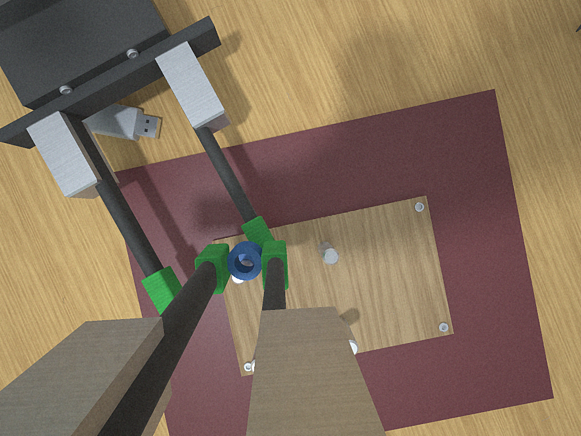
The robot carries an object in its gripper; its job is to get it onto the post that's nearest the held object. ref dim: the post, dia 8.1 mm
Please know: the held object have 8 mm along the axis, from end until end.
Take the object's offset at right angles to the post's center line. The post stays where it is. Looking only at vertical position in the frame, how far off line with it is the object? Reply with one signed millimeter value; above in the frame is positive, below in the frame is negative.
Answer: +10.2 mm

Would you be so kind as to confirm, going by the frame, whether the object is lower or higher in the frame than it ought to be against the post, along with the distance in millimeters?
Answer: Higher, 10.2 mm

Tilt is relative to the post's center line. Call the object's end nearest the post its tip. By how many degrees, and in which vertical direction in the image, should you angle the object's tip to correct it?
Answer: 10° down

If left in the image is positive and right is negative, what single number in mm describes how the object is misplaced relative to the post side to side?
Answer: -5.5 mm

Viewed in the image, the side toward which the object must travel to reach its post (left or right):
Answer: Left
